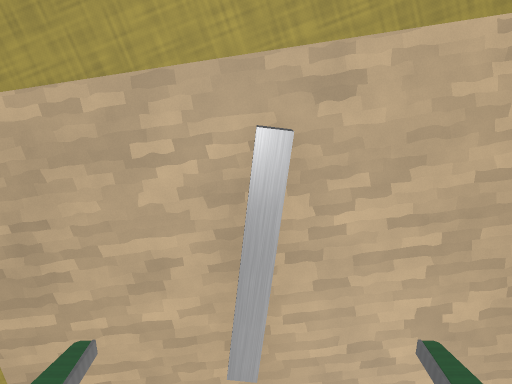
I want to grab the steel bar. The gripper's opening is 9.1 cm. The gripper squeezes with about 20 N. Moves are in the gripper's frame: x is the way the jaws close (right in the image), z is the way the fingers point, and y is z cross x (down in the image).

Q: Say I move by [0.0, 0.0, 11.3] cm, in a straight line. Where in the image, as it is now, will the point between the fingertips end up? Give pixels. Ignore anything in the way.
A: [256, 213]

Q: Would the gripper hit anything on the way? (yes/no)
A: no

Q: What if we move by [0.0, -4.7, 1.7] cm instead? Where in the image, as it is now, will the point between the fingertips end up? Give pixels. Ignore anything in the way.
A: [256, 170]
